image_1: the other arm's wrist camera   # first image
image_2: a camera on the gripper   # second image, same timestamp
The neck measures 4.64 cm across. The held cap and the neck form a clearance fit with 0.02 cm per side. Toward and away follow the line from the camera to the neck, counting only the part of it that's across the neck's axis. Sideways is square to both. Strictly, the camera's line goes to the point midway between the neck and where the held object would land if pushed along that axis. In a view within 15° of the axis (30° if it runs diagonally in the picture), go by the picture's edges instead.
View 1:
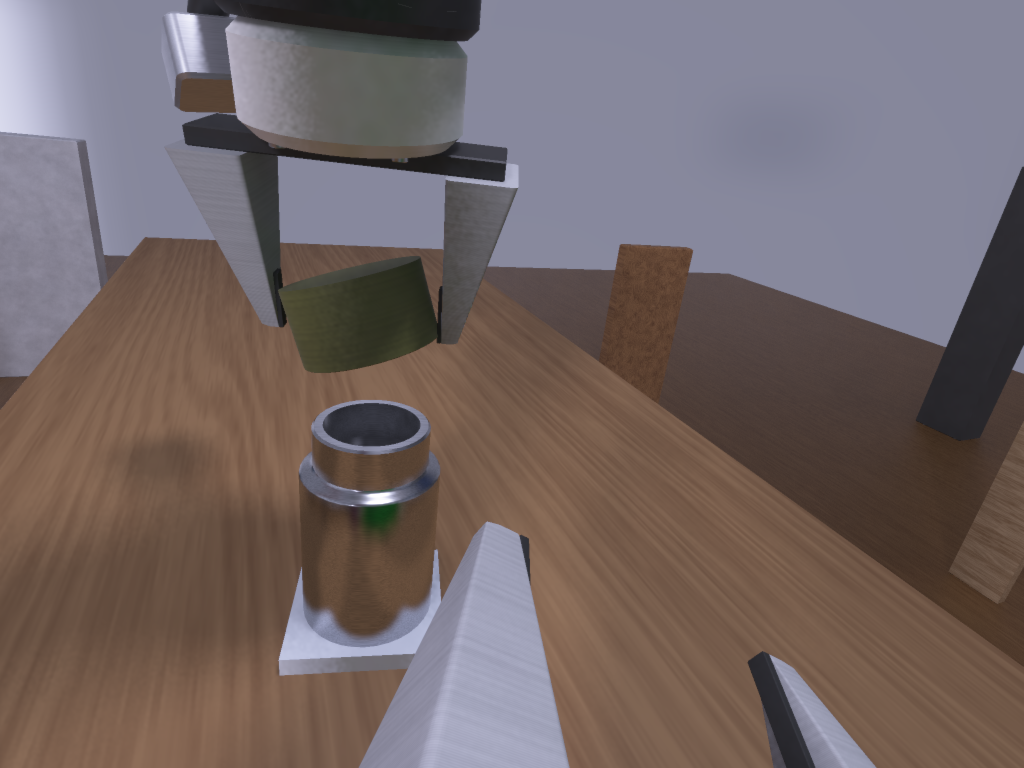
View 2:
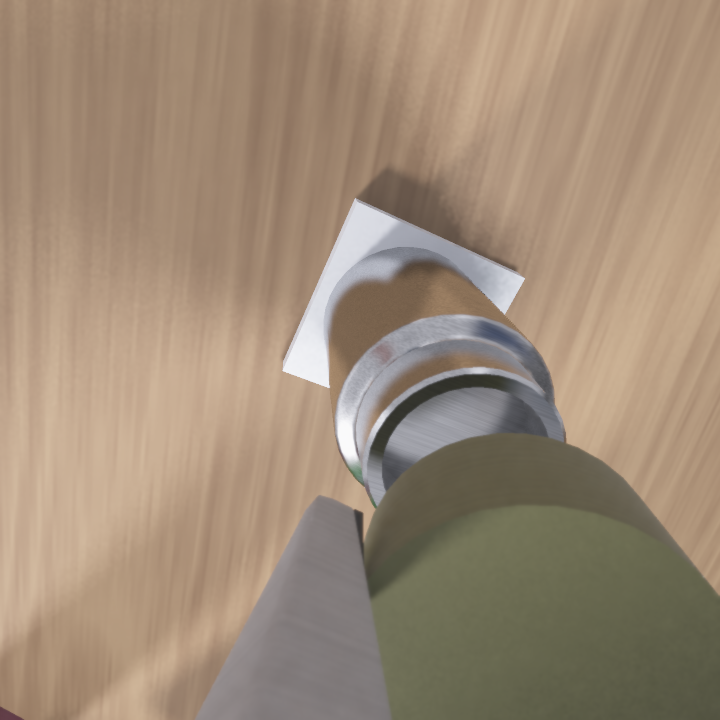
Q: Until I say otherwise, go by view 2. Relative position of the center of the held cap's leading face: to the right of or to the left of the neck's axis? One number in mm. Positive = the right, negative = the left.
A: -1.4

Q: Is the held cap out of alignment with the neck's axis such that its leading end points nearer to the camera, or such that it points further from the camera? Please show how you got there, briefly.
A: If it were straight, the held cap would be seen about 47° from end-on
It's seen about 30° from end-on
Its back end leans 47 - 30 = 17° nearer to the camera, so its leading end points further from the camera
So: further

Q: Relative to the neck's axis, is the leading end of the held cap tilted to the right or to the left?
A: right

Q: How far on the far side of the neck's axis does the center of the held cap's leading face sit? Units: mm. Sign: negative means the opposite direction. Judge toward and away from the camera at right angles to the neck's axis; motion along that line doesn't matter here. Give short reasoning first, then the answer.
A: View 2: leading end at (508, 573), neck at (466, 464)
View 1: leading end at (373, 348), neck at (372, 423)
Let g be the gap along the axis, d the offset away from view 2's camera, and s the offset to the right in view 2
s ≈ -1.4 mm
In view 2 it looks 19.8 mm out along the axis: 0.6 g + 0.8 d + 0.01 s = 19.8
In view 1 it looks 27.9 mm out along the axis: 0.89 g - 0.32 d + 0.33 s = 27.9
Solving: g = 32.1 mm, d = 0.7 mm
So: 0.7

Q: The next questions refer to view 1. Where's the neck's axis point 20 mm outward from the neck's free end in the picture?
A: (373, 377)

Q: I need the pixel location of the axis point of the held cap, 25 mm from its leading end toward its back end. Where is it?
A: (354, 283)

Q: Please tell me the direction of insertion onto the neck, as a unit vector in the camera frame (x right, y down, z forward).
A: [-0.11, 0.92, 0.38]

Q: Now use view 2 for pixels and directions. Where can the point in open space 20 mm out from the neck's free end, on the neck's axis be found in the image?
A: (493, 522)

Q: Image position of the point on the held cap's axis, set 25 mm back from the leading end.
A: (529, 673)

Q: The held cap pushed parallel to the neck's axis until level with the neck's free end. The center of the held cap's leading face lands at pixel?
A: (462, 469)

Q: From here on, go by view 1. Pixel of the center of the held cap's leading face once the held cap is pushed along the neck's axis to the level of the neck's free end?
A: (371, 424)

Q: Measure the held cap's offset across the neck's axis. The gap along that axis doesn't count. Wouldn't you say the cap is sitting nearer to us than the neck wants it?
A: Yes

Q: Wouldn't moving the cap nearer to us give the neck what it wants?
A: No
